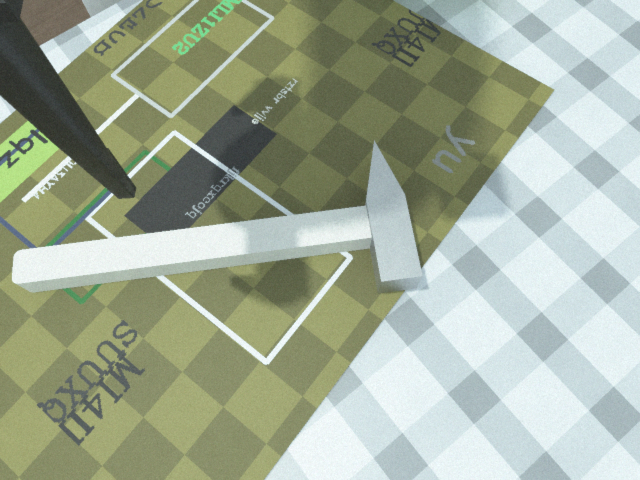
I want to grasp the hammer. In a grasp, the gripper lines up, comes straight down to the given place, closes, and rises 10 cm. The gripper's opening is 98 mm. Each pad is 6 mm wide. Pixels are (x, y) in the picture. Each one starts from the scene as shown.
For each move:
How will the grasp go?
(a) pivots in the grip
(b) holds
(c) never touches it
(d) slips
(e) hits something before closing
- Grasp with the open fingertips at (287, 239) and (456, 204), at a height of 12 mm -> e
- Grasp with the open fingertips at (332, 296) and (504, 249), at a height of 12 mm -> b
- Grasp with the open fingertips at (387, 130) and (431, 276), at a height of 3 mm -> c
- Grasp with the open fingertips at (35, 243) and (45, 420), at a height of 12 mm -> a
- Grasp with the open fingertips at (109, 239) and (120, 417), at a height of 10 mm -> a
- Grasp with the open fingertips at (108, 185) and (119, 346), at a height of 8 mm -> a
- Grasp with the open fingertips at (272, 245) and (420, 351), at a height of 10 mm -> e
